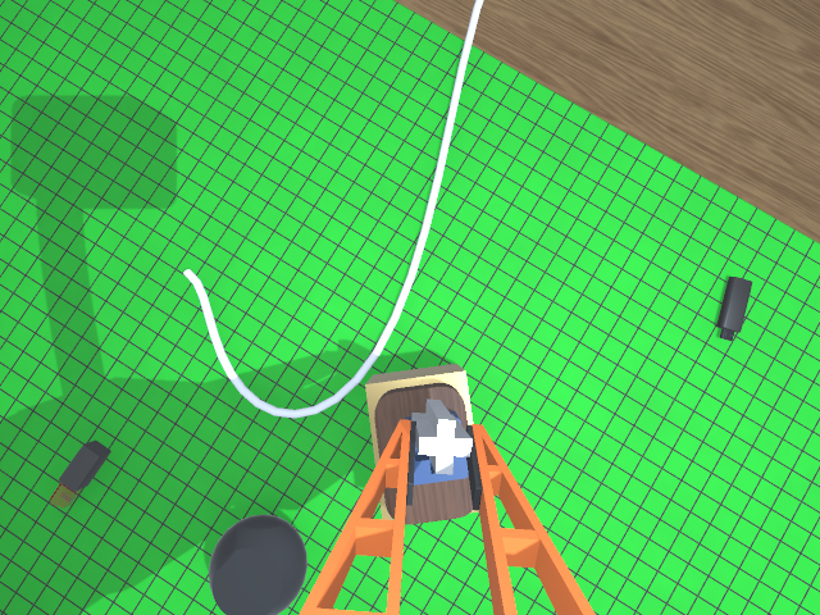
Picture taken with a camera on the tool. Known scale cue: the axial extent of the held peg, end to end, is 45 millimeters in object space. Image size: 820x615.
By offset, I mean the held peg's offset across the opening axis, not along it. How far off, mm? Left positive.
1.6 mm
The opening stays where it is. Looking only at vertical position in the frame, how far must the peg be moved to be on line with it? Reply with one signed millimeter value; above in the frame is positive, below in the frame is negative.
-15.4 mm
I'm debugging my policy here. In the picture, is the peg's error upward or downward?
Upward
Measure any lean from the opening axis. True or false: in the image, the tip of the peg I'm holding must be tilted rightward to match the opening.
True
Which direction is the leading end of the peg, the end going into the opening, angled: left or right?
left
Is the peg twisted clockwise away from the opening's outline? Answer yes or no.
Yes
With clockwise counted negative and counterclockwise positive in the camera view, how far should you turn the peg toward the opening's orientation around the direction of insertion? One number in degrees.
+11°
